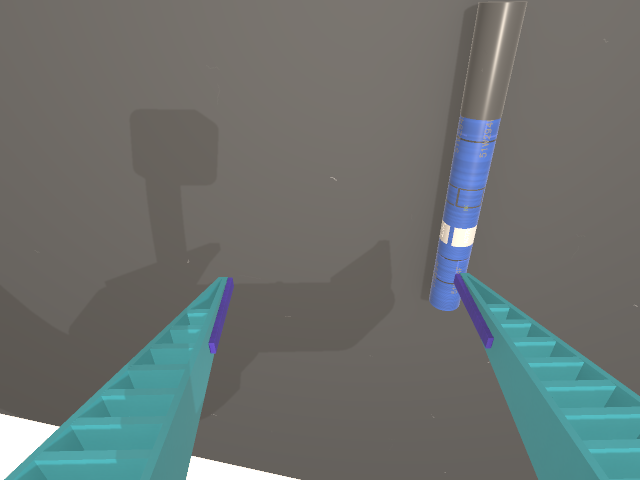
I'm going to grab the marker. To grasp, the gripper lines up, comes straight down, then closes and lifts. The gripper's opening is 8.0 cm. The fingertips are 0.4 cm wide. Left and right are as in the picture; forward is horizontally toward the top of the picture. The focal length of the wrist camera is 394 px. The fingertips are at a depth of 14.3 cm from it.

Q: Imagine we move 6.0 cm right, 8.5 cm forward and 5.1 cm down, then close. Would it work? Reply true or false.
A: true

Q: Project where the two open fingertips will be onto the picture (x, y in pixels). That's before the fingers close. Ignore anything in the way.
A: [396, 3] and [616, 1]

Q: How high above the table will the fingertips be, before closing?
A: 0.7 cm

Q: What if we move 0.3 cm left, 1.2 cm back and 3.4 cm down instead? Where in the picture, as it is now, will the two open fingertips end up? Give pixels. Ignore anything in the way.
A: [242, 257] and [419, 254]

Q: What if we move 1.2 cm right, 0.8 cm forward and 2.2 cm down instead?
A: [270, 231] and [469, 228]

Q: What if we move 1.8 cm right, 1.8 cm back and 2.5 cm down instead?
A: [288, 278] and [470, 275]

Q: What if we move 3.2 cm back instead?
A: [242, 345] and [439, 341]
